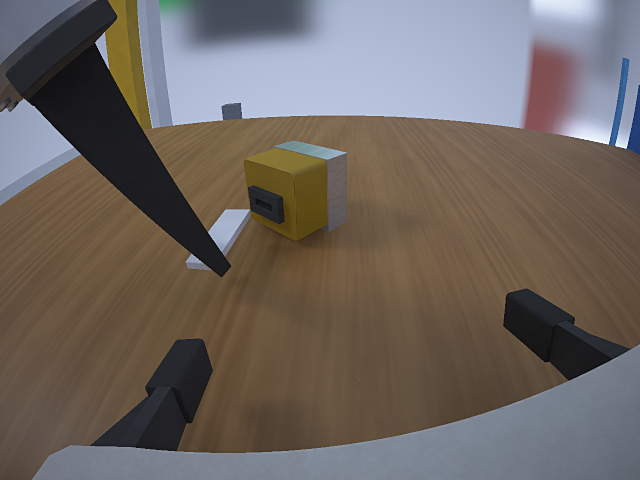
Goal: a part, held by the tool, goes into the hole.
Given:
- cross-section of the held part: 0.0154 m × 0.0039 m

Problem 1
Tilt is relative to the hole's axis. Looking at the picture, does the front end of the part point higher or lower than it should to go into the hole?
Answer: higher
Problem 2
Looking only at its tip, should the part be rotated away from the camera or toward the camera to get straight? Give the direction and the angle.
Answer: Toward the camera, 30°
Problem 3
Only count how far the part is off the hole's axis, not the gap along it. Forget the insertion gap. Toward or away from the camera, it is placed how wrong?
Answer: Too far away from the camera
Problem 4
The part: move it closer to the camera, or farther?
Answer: Closer
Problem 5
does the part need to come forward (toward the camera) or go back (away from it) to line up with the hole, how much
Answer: forward, 3.6 mm
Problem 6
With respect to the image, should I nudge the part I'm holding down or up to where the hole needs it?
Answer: down
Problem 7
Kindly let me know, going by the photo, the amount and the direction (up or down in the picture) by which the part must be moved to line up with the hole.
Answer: Down, 2.1 mm
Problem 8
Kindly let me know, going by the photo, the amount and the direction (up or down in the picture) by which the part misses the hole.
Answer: Up, 2.1 mm
